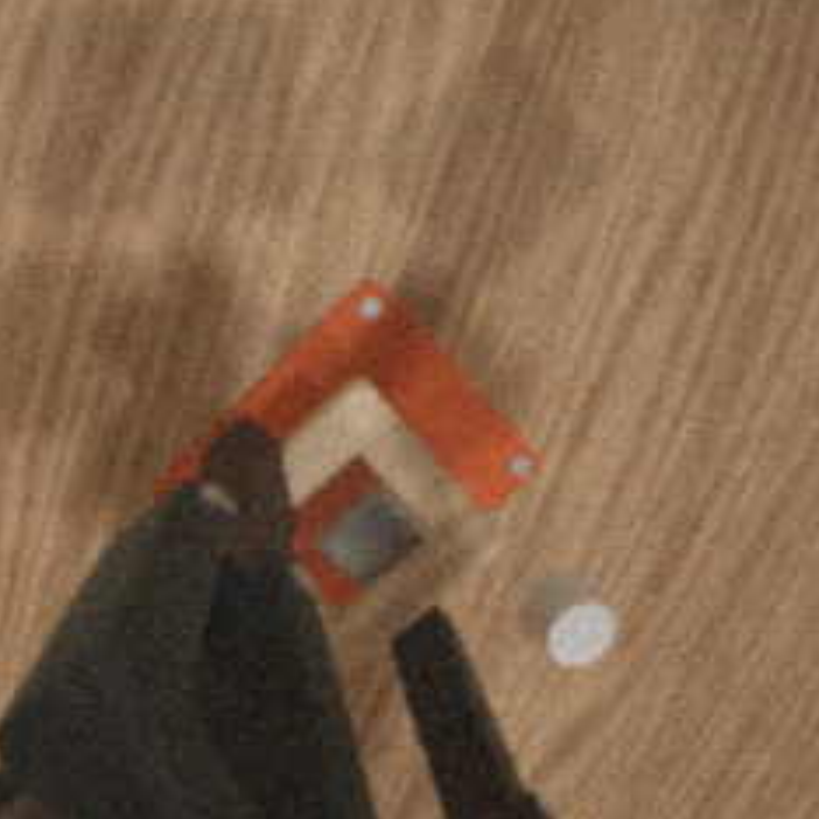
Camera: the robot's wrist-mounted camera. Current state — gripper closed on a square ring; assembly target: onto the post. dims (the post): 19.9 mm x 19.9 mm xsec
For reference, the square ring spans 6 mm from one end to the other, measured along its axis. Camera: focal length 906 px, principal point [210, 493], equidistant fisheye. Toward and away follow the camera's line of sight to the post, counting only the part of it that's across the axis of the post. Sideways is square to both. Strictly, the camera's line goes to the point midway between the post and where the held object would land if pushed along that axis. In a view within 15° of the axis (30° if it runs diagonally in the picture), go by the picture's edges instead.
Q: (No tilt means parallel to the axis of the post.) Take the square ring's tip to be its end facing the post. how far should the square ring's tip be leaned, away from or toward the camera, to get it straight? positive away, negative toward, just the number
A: +3°
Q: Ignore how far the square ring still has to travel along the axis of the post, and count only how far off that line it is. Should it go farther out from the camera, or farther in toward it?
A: Farther out from the camera, 8 mm.
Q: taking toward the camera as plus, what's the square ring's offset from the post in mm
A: +8 mm
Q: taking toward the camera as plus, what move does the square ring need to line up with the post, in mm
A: -8 mm
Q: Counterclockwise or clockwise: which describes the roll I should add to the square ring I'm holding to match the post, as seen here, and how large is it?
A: Counterclockwise, 2°.
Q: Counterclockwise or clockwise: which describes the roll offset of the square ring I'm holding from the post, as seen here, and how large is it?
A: Clockwise, 2°.
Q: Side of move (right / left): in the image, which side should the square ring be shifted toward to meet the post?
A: Right
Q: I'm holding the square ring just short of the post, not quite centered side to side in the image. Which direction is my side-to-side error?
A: Leftward.
